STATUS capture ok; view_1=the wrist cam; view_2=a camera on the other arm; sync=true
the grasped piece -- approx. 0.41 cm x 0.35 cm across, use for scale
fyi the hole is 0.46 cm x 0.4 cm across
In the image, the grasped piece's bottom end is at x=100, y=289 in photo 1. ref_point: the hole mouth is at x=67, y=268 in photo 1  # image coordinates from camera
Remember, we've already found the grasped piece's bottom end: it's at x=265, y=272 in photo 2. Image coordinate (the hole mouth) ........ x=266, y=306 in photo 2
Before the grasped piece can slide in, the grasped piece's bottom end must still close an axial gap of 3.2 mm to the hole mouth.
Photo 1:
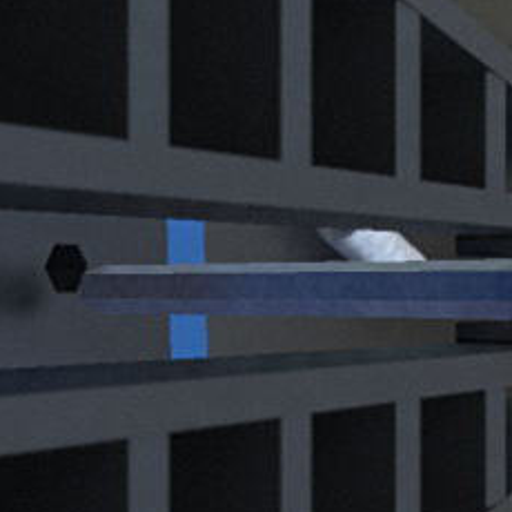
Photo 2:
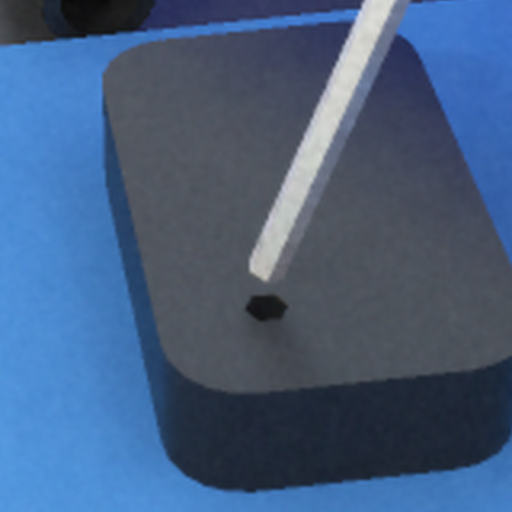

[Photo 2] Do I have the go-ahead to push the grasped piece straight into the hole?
No. Swing the grasped piece's back end 18 degrees left and 6 degrees towards the camera, pivoting on its tip. Roll it 22 degrees clockwise, as seen from its back end. Shift the grasped piece 0.0019 m towards the camera. Then push it straight in.
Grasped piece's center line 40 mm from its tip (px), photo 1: x=429, y=289
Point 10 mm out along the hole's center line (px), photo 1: x=171, y=263
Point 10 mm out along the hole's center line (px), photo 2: x=269, y=235
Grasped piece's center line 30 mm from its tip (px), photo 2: x=372, y=34
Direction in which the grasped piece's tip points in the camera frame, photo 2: [-0.26, 0.74, 0.62]
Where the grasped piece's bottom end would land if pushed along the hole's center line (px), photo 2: x=264, y=294
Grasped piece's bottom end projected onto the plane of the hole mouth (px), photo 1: x=67, y=290
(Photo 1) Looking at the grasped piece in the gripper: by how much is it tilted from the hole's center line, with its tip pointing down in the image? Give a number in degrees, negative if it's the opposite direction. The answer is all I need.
-1
